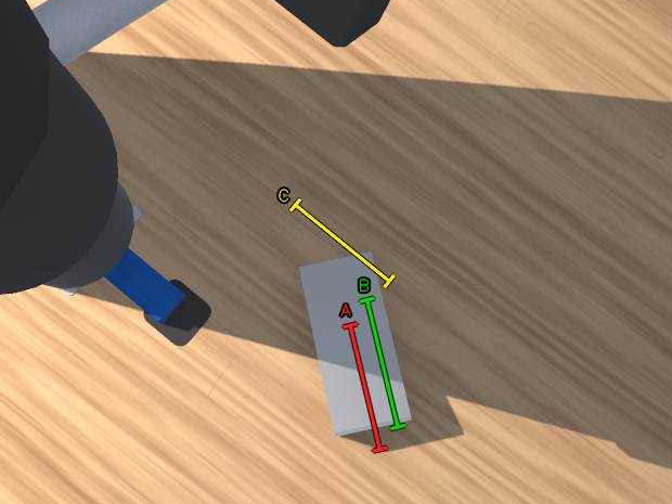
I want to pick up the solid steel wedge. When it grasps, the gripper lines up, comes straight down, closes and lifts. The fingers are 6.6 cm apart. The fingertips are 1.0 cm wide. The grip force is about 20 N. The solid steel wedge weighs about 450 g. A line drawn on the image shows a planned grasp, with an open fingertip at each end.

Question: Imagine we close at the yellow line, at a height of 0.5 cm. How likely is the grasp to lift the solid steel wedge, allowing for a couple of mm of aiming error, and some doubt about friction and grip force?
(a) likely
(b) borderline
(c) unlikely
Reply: c
